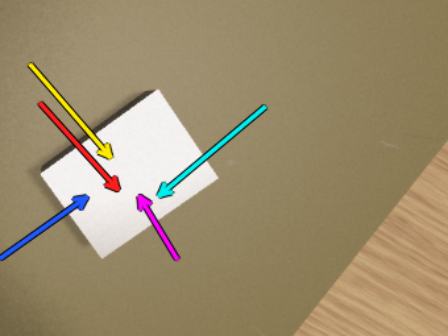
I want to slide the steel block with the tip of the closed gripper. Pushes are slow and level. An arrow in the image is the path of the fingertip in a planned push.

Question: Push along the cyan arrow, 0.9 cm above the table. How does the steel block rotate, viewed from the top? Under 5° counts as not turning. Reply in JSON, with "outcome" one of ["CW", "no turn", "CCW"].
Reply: {"outcome": "CW"}
